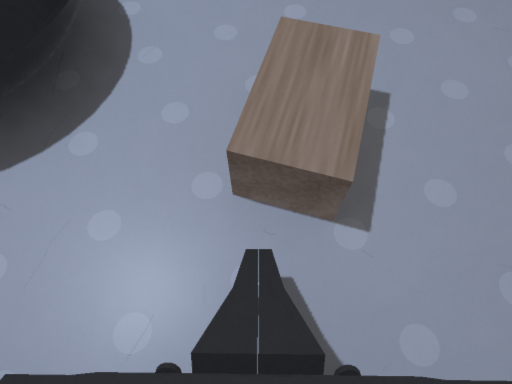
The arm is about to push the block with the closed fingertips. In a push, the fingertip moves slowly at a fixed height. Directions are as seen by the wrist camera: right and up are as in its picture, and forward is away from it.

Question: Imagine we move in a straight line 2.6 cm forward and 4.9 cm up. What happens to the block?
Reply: It slides, and turns clockwise by about 15° (seen from above).

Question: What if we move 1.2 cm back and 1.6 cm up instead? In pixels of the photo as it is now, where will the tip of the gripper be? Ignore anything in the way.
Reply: (258, 231)
